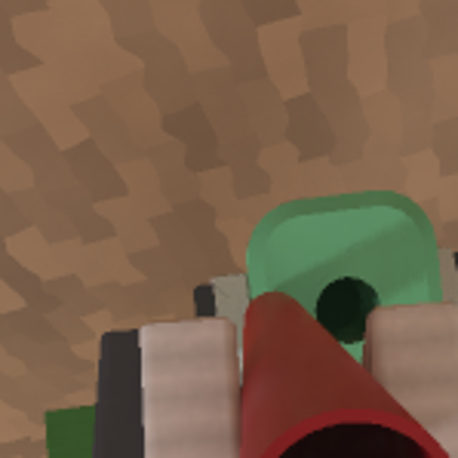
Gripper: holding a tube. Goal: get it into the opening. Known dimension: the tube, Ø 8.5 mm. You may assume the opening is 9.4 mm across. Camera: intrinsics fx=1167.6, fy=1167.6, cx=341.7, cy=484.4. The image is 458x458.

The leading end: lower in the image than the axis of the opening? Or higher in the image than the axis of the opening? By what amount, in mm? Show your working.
Leading end at (274, 322), opening at (348, 310)
Gap along the axis ≈ 2.5 mm
Pushed straight in, it lands at (274, 321)
Its miss has a component of 10.0 px toward the bottom of the picture
Scale that way ≈ 7.14 px/mm
Offset = 10.0 / 7.14 = 1.4 mm
=> Lower, 1.4 mm
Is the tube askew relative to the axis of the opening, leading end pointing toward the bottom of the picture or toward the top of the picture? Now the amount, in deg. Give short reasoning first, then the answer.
Leading end at (274, 322)
50 mm back along its center line: (286, 353)
If it were straight, that would be at (288, 353)
The difference has a component of 0.3 px toward the bottom of the picture
At about 10.32 px/mm, that's 0.3 / 10.32 = 0.0 mm
Its tail end leans asin(0.0 / 50) = 0° that way
=> 0°
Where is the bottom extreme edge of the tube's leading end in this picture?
(274, 352)
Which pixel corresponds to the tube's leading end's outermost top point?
(274, 291)
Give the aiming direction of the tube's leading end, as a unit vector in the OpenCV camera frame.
[-0.08, -0.20, 0.98]
